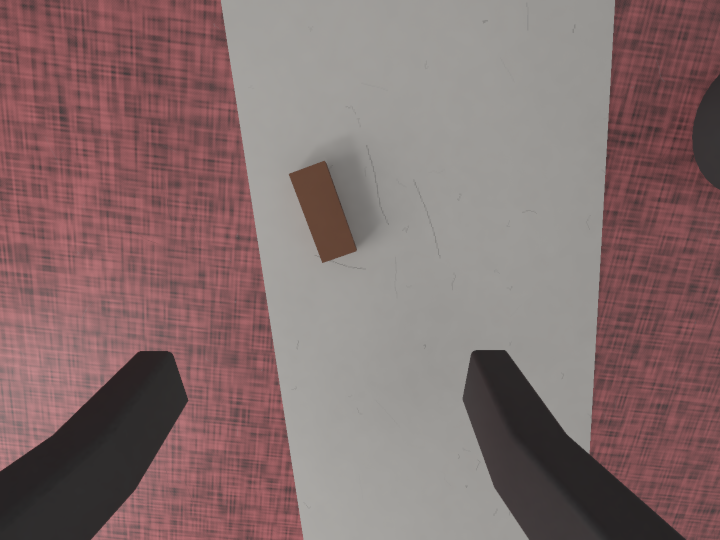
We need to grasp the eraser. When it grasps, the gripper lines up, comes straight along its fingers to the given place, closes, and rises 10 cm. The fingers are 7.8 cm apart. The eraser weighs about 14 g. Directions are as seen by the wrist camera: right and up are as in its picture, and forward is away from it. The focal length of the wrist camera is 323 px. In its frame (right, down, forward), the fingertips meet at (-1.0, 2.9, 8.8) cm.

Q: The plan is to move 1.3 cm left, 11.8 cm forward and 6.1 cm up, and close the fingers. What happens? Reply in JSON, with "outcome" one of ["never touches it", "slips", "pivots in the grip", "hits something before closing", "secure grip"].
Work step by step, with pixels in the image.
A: Open fingertips: (262, 220) and (385, 219)
Their height above the table: 0.7 cm
Way in: clear.
The fingers overlap it by 0.8 cm from their tips.
Width at the pads: 2.9 cm
Once gripped, the pads press on it head-on.
Weight: about 14 g
Center of mass: (324, 213)
The pads can hold that.
Answer: {"outcome": "secure grip"}

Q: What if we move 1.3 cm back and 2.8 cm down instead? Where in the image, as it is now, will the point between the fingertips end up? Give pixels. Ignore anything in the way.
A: (317, 516)

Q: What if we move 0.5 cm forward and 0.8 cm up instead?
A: (325, 342)
